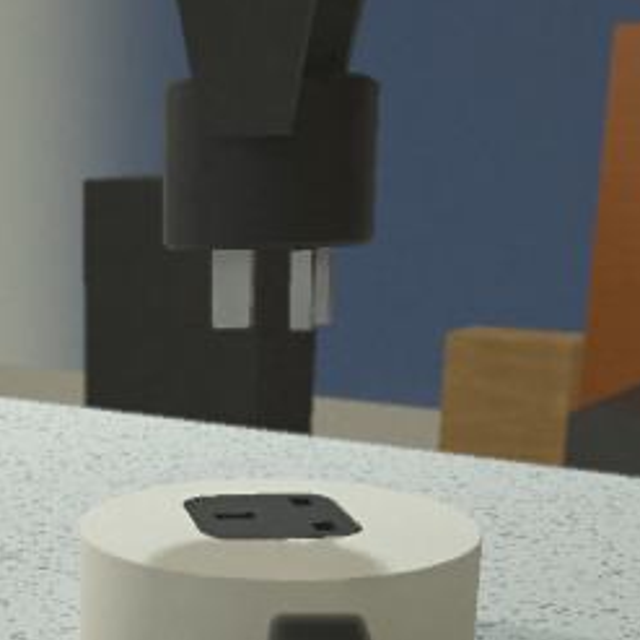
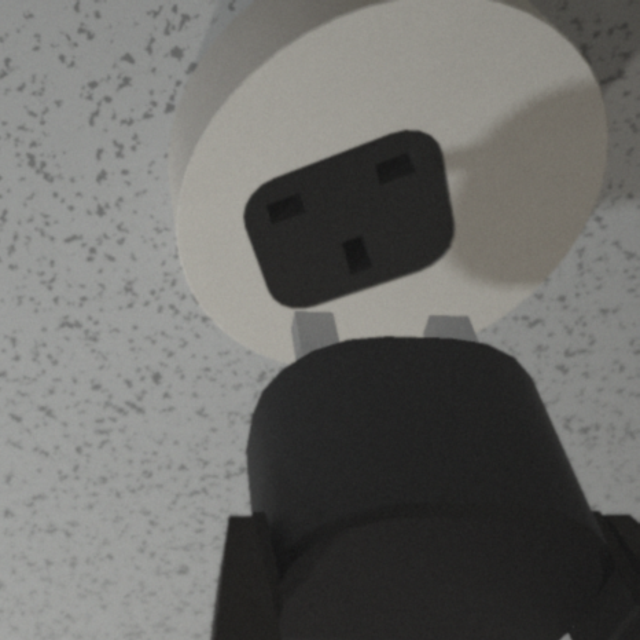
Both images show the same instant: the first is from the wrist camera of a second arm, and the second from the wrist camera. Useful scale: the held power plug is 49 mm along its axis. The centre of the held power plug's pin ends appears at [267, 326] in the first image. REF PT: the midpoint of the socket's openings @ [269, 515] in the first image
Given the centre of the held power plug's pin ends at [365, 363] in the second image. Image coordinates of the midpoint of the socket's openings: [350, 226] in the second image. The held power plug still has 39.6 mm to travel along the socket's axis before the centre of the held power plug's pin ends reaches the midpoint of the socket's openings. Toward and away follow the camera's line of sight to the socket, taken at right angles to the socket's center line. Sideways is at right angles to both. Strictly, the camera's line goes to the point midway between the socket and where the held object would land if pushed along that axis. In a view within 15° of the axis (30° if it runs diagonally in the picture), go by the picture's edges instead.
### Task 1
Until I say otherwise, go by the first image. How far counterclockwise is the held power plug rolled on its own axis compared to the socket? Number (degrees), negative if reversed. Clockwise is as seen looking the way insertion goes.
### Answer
-24
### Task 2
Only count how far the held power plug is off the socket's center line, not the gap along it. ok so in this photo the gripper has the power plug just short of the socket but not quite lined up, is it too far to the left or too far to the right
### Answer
too far to the left
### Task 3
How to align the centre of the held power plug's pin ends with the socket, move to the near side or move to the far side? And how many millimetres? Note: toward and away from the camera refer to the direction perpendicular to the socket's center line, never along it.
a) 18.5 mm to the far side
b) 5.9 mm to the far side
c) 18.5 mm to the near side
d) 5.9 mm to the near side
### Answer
d
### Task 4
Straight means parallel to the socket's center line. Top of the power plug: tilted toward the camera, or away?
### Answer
Away
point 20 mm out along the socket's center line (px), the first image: [272, 423]
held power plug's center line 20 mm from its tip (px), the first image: [269, 229]
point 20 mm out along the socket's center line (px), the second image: [373, 283]
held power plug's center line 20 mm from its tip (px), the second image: [386, 448]
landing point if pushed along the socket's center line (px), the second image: [321, 239]
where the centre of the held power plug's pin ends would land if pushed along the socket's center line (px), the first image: [261, 508]
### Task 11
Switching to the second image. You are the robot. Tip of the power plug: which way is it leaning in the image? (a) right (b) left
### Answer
a
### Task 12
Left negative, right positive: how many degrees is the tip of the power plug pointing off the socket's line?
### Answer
4°
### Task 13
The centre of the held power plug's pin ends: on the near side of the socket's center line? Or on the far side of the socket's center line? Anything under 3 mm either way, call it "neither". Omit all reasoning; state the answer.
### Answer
neither
